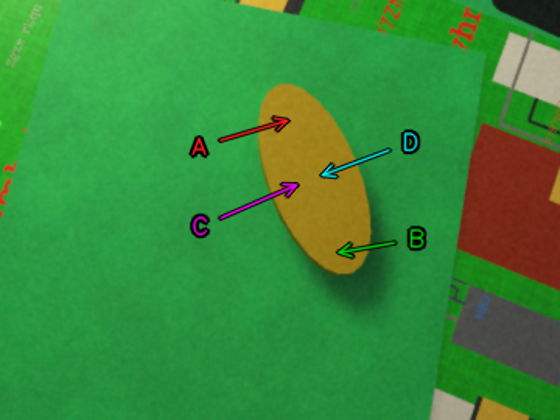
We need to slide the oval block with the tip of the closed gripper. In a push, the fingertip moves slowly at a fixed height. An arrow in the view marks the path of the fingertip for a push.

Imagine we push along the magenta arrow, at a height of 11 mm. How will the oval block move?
It slides along with almost no turn.
